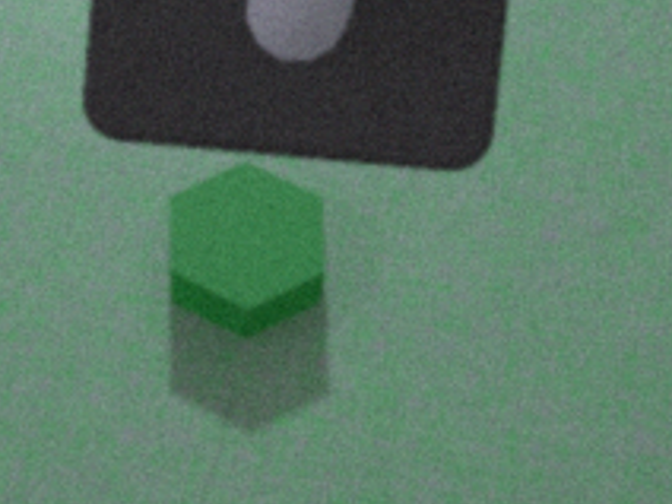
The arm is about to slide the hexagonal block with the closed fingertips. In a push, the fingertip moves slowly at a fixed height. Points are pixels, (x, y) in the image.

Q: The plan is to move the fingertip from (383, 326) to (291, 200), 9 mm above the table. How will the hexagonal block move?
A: It slides, and turns counterclockwise by about 40° (seen from above).
